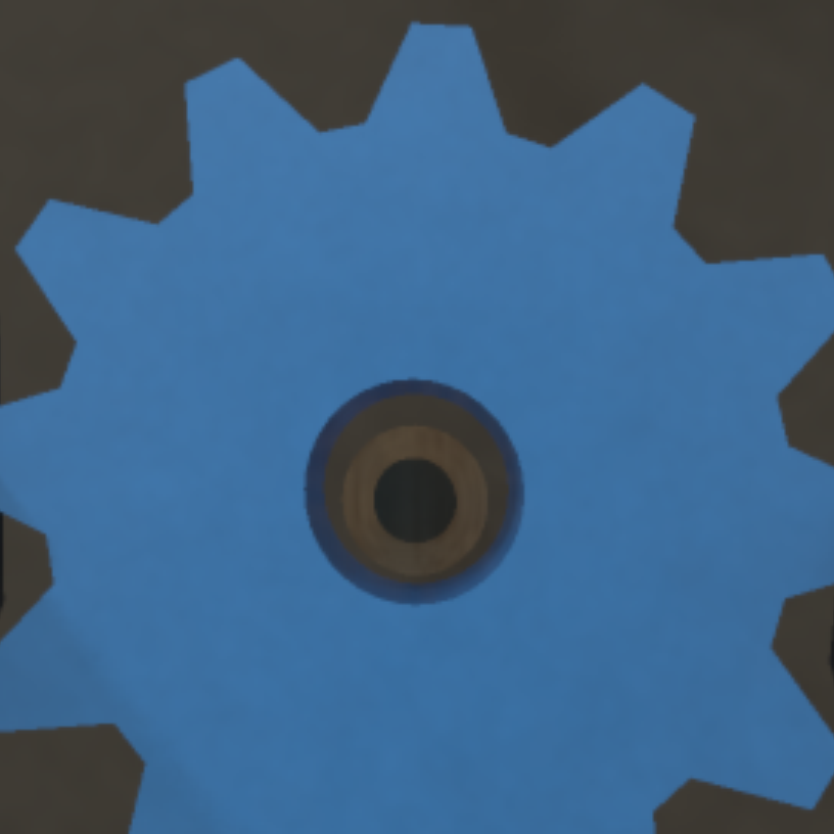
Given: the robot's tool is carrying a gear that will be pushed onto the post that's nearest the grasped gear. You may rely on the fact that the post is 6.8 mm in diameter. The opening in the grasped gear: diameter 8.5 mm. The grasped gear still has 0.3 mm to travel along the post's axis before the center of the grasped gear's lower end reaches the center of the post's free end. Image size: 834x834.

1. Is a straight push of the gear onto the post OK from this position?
Yes. It's lined up and straight, so push it straight on.
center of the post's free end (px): (414, 500)
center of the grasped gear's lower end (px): (415, 488)
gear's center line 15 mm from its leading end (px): (414, 490)
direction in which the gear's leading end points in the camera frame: [0.09, 0.23, 0.97]
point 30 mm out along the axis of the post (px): (410, 517)
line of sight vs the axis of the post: 1°
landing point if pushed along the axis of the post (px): (415, 487)
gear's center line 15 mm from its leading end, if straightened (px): (414, 493)
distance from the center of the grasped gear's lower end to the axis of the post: 0.6 mm
